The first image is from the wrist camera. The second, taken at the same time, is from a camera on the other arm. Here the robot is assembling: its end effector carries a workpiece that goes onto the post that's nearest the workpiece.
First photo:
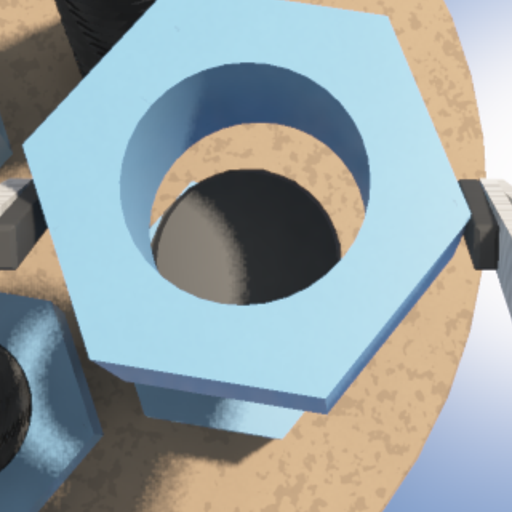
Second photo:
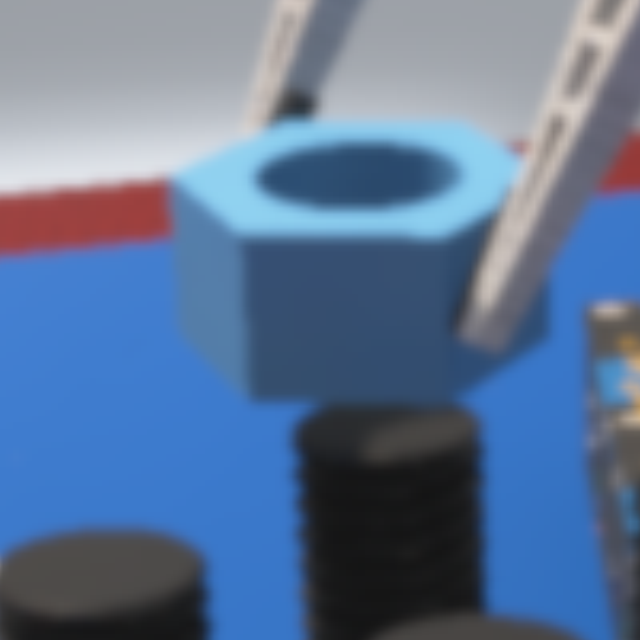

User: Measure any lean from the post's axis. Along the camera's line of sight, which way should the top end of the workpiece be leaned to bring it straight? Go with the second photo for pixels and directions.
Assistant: Away from the camera

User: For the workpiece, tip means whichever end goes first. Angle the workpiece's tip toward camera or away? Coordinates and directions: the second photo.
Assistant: toward

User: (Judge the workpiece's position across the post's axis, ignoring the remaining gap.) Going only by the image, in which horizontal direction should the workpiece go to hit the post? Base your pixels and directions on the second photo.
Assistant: Rightward

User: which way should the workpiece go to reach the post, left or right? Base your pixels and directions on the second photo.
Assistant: right

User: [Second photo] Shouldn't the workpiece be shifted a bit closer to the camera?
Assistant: No

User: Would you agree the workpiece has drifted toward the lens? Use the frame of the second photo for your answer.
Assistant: Yes
